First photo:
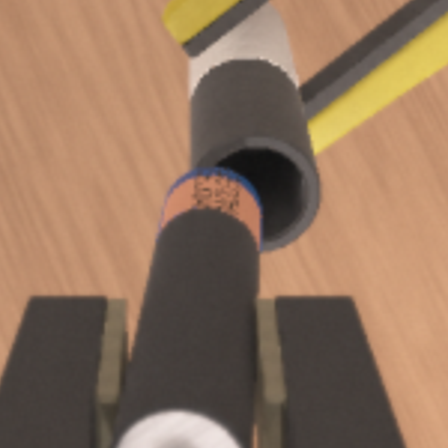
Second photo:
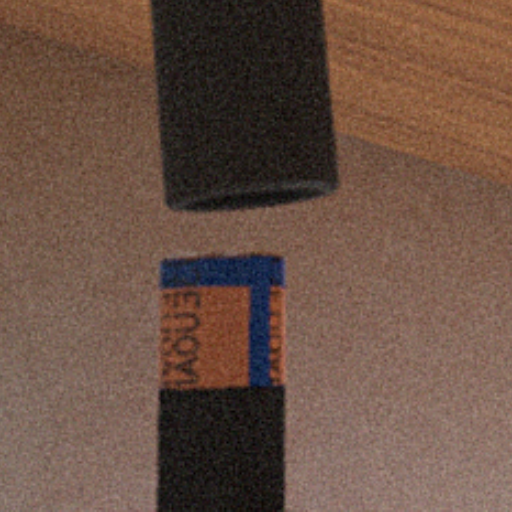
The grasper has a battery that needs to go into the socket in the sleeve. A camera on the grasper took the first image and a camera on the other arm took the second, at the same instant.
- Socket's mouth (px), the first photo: (255, 195)
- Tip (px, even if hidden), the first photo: (212, 211)
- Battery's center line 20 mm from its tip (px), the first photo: (200, 304)
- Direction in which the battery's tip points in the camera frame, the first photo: [0.07, -0.18, 0.98]
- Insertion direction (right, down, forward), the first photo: [0.00, -0.24, 0.97]
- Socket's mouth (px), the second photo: (253, 199)
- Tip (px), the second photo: (222, 256)
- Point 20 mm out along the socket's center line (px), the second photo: (274, 449)
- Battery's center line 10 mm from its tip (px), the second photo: (221, 378)
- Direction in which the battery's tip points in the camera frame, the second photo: [-0.03, -0.97, 0.25]
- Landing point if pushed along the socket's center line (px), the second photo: (218, 208)
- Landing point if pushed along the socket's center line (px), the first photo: (212, 194)
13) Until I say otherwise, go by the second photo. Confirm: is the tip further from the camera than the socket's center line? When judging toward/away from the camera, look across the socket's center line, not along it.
Yes
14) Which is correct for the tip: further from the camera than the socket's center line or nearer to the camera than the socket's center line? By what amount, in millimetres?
3.8 mm further
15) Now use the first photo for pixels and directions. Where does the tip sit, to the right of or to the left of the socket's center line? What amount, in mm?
4.8 mm left
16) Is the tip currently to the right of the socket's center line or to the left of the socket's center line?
Left
